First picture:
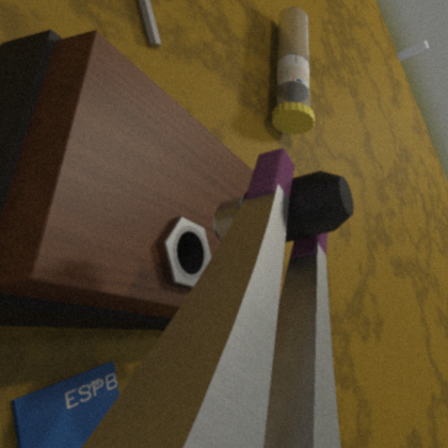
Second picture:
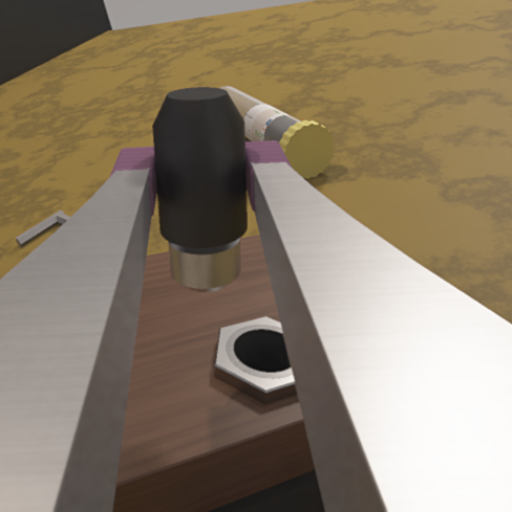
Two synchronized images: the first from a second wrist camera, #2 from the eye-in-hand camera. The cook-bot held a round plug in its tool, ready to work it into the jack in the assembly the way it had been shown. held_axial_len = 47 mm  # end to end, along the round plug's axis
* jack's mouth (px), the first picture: (191, 252)
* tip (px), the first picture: (223, 226)
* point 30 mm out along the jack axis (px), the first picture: (259, 239)
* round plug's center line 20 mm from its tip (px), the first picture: (274, 214)
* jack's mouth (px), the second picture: (266, 349)
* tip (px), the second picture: (206, 278)
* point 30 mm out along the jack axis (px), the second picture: (271, 249)
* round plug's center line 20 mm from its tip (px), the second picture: (202, 203)
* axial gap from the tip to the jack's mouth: 25.4 mm
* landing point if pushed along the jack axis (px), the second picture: (203, 365)
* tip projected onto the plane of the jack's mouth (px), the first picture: (160, 239)
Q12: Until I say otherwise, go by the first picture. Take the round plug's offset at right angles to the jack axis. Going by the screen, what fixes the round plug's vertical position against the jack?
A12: Bring it lower
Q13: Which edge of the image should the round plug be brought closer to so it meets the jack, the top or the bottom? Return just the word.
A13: bottom
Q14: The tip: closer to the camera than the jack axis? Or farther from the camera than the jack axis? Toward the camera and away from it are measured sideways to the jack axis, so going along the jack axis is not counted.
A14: closer
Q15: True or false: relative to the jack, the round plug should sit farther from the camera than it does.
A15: True
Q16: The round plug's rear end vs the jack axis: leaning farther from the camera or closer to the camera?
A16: closer
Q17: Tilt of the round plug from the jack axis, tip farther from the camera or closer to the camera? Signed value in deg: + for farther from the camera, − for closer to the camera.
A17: 3
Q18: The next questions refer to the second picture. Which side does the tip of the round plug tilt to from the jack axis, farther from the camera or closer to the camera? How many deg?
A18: 1° farther
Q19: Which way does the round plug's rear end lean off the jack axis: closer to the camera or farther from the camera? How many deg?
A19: 1° closer
